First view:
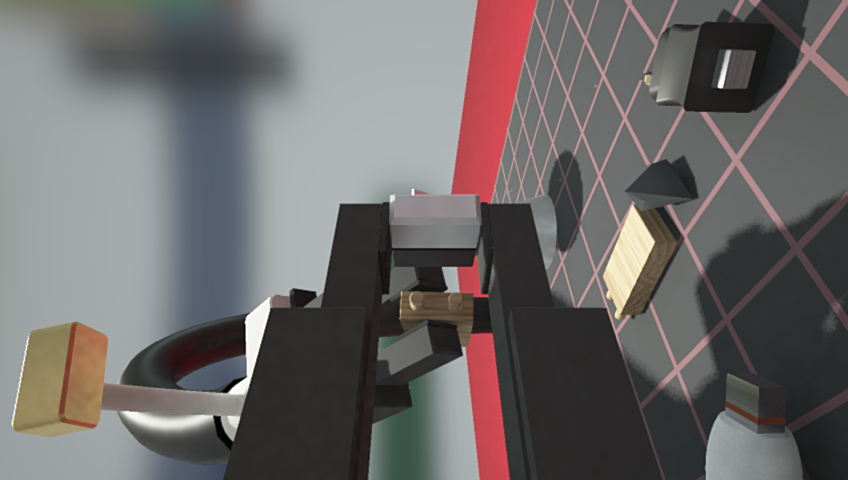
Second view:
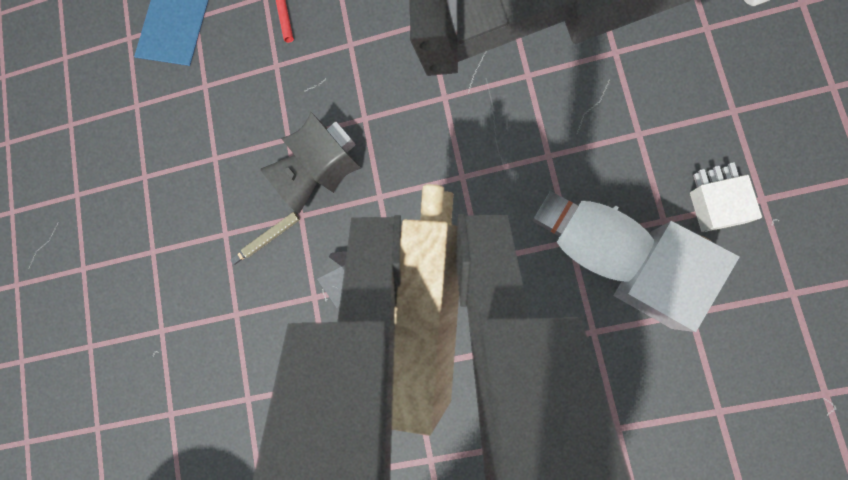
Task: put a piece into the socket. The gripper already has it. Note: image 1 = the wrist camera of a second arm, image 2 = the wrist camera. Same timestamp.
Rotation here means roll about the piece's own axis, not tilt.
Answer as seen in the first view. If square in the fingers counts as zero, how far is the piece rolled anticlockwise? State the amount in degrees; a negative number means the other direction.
-14
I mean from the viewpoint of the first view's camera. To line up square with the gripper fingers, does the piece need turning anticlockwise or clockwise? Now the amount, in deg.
14 degrees anticlockwise
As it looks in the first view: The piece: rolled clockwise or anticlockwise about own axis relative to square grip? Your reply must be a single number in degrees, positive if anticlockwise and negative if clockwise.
-14
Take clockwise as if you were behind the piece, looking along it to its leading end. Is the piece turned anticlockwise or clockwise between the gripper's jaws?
Anticlockwise
